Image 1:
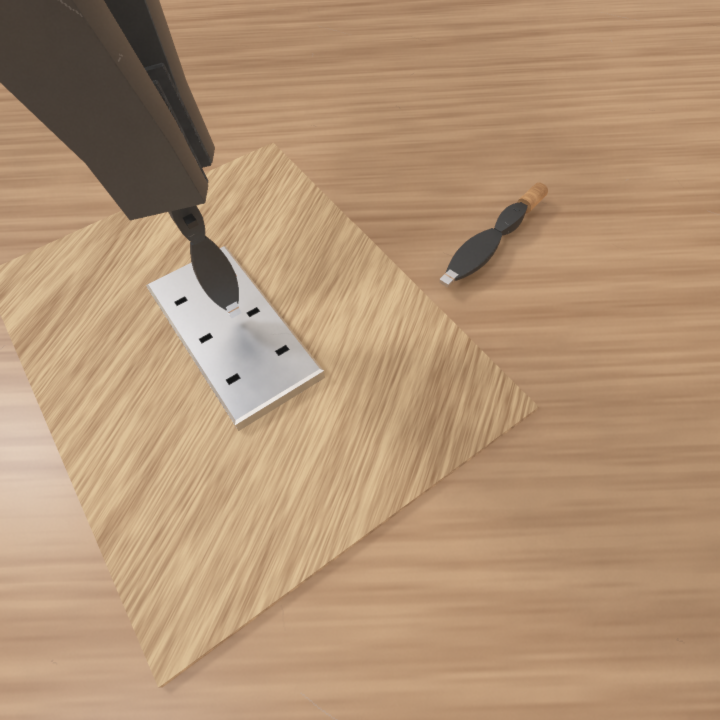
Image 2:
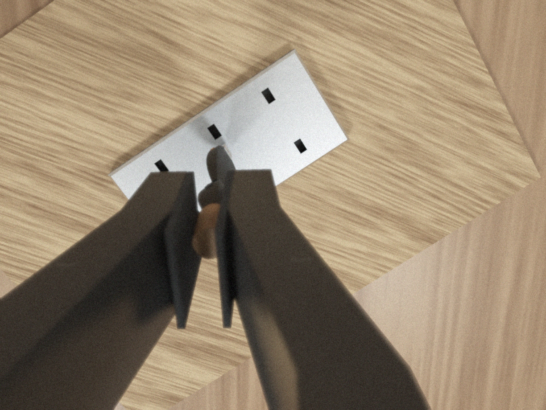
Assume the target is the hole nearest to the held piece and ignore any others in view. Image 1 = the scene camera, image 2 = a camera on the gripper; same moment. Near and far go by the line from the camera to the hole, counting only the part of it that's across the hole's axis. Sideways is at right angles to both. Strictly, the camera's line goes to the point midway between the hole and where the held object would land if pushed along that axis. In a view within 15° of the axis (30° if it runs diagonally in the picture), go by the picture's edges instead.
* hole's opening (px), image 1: (253, 312)
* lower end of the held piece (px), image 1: (235, 314)
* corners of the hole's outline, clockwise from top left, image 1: (245, 312), (256, 306), (260, 311), (249, 317)
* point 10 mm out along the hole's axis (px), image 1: (247, 296)
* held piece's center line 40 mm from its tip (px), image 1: (196, 235)
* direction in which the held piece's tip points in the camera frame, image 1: [0.13, 0.56, 0.82]
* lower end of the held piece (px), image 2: (225, 150)
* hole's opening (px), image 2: (214, 131)
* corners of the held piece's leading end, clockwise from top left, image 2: (219, 146), (225, 143), (232, 153), (226, 157)
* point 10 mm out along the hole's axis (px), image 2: (214, 136)
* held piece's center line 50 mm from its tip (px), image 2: (216, 203)
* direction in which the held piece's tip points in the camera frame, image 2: [-0.03, -0.37, 0.93]
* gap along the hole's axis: 4.3 mm
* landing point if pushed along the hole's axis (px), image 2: (225, 148)
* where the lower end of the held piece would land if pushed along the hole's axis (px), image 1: (238, 320)

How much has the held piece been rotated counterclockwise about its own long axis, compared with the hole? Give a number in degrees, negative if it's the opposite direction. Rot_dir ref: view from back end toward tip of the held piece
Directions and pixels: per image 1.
-2

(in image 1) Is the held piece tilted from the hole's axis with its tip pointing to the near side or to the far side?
near side

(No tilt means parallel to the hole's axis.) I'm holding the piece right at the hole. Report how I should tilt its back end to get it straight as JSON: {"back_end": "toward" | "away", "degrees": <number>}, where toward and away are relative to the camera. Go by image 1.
{"back_end": "toward", "degrees": 5}

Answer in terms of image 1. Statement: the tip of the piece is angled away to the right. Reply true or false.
true

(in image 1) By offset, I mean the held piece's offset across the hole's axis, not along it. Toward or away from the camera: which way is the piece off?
Toward the camera

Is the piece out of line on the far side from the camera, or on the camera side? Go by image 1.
On the camera side, 1.7 mm.

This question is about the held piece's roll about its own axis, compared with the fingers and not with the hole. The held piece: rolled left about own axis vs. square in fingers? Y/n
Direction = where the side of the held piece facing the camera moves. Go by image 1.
no

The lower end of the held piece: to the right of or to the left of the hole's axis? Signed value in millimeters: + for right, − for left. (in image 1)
-6.7

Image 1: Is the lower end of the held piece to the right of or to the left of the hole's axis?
left
